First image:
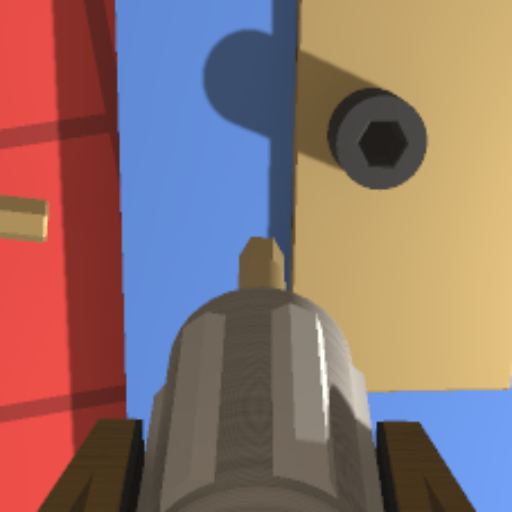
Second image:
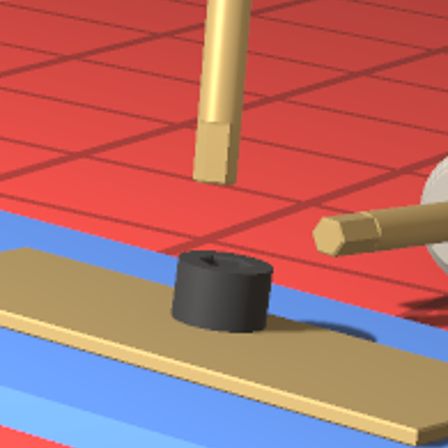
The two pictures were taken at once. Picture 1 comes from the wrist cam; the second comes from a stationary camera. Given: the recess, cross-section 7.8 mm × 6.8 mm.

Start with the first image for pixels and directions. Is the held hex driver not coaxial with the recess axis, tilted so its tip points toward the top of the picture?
yes

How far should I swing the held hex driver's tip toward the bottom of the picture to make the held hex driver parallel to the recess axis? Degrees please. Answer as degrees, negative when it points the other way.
7

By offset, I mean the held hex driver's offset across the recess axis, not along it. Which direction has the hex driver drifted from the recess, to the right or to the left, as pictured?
It has drifted to the left.

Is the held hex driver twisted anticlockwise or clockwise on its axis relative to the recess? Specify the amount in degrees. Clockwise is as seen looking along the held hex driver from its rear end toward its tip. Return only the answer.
anticlockwise, 1 deg

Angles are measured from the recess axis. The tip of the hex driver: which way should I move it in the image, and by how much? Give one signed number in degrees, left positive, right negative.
7°

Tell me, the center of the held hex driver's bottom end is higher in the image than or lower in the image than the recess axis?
lower

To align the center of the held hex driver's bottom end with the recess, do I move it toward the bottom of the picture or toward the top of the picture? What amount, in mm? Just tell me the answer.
up, 15.5 mm
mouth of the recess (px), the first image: (382, 143)
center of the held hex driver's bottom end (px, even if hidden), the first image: (261, 254)
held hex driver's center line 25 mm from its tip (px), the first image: (261, 319)
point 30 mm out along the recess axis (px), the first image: (424, 181)
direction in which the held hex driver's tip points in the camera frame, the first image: [-0.04, -0.51, 0.86]
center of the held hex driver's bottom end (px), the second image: (214, 183)
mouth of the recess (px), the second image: (225, 262)
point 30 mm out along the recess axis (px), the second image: (249, 74)
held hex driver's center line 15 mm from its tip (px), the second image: (222, 91)
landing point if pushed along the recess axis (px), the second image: (209, 226)
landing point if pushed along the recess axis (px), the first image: (256, 243)
